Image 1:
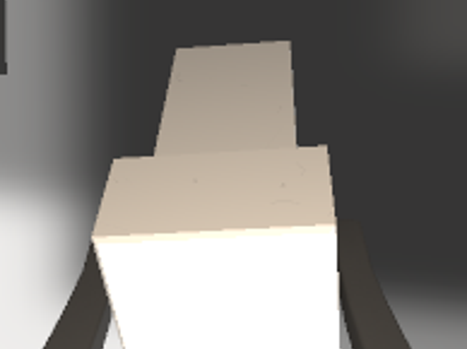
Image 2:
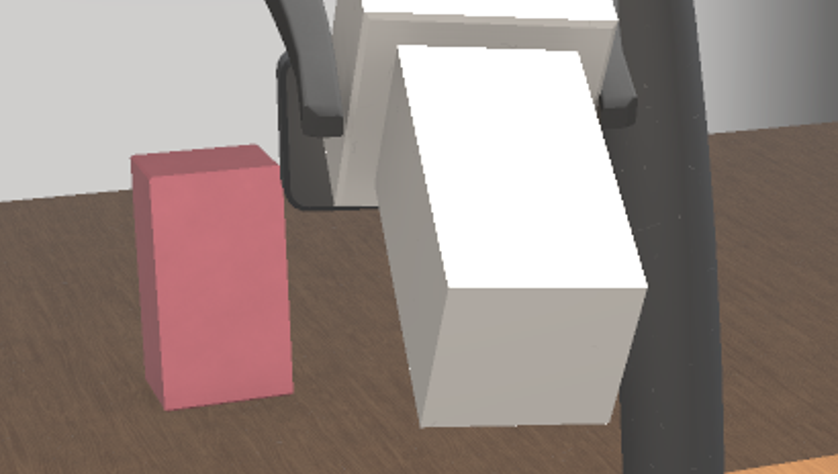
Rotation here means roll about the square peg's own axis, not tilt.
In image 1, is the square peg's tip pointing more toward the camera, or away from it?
away

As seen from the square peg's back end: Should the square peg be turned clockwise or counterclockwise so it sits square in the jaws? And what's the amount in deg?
clockwise, 6 degrees

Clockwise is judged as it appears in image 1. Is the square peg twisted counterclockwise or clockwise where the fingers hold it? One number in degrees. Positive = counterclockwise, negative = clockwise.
6
